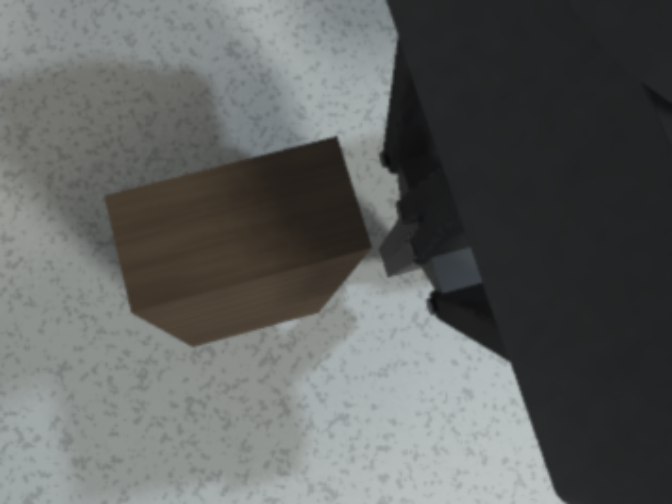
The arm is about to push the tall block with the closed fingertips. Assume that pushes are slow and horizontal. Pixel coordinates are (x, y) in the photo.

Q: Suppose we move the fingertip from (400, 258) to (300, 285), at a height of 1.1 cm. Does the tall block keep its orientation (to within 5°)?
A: Yes
